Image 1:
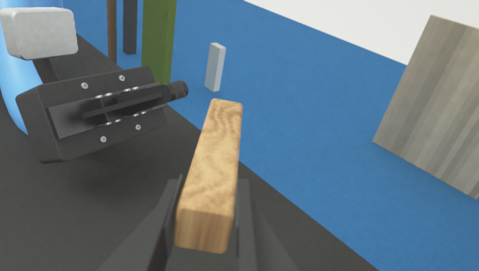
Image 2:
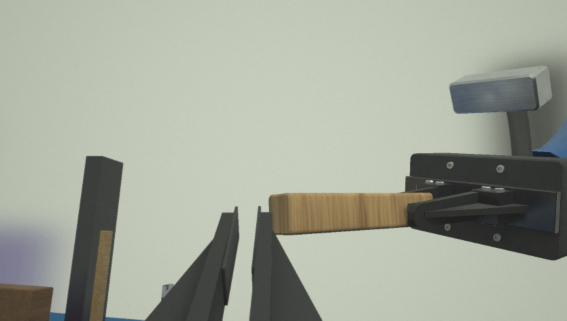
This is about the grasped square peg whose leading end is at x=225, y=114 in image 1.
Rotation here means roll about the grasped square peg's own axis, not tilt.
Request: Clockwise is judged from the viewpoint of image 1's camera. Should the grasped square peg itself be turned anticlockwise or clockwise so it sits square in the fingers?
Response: anticlockwise

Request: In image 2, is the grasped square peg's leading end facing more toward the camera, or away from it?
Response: toward

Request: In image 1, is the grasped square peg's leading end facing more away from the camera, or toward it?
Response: away

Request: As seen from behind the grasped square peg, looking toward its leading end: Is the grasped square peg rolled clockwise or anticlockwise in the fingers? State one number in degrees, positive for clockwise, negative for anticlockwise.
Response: 11
